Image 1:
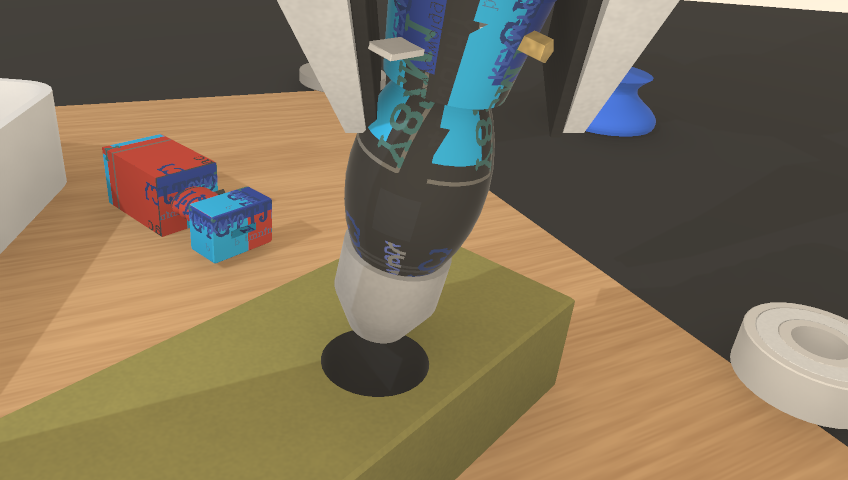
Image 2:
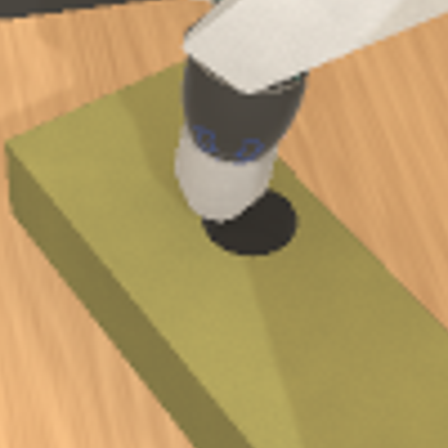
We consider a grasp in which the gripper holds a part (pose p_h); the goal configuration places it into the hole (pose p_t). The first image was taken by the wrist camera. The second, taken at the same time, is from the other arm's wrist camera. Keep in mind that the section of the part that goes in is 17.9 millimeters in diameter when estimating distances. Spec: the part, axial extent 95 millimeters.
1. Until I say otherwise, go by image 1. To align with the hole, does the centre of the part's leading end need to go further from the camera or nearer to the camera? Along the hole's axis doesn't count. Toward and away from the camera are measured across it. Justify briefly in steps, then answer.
Image 1: tip at (377, 322), hole at (375, 360)
Image 2: tip at (214, 202), hole at (249, 219)
Let g be the gap along the axis, d the offset away from image 1's camera, and s the offset to the right in image 1
s ≈ -0.2 mm
In image 1 it looks 6.6 mm out along the axis: 0.78 g + 0.62 d = 6.6
In image 2 it looks -6.9 mm across the axis (right is positive): -0.98 d + 0.19 s = -6.9
Solving: g = 2.9 mm, d = 7.0 mm
So: nearer

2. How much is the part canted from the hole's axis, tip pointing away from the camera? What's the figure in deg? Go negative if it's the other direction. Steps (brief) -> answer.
If it were straight, the part would be seen about 55° from end-on
It's seen about 49° from end-on
Its top leans 55 - 49 = 6° nearer to the camera, so its tip points further from the camera
So: 6

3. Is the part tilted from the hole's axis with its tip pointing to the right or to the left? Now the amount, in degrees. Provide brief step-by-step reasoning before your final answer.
Tip at (377, 322)
50 mm back along its center line: (452, 53)
If it were straight, that would be at (401, 34)
The difference has a component of 52.0 px to the right
At about 7.16 px/mm, that's 52.0 / 7.16 = 7.3 mm
Its top leans asin(7.3 / 50) = 8° that way, so its tip points to the left
So: left, 8°
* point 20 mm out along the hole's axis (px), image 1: (383, 258)
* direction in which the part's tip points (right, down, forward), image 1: [-0.24, 0.80, 0.54]
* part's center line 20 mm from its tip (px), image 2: (234, 121)
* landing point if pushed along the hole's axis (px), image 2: (213, 211)
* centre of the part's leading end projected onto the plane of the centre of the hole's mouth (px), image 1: (376, 335)
